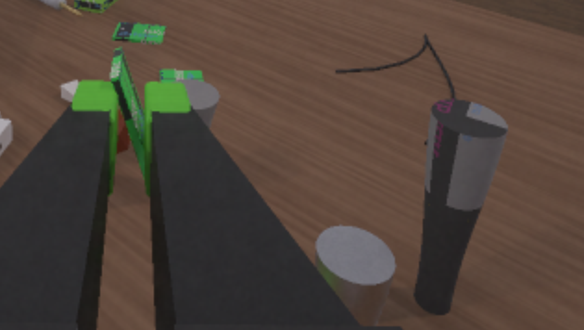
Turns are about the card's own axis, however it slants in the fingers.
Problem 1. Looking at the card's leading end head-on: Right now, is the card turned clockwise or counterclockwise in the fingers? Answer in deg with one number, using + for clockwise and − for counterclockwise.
20
